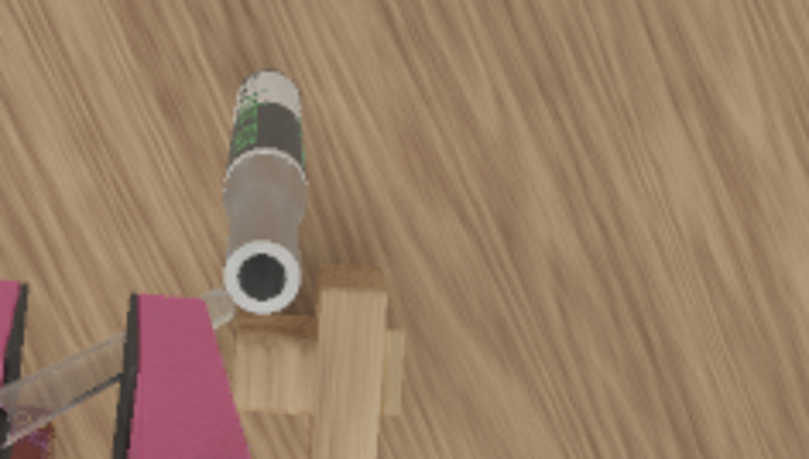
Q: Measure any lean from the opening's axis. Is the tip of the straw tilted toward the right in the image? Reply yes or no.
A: yes
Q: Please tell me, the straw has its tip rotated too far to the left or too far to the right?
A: Too far to the right.
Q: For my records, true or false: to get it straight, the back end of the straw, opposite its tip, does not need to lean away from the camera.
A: False
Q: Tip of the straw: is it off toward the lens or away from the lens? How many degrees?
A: Away from the lens, 12°
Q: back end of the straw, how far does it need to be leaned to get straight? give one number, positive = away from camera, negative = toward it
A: +12°
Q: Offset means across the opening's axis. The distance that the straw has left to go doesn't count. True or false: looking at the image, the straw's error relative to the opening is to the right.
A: False
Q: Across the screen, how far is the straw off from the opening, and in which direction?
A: 6.4 mm to the left
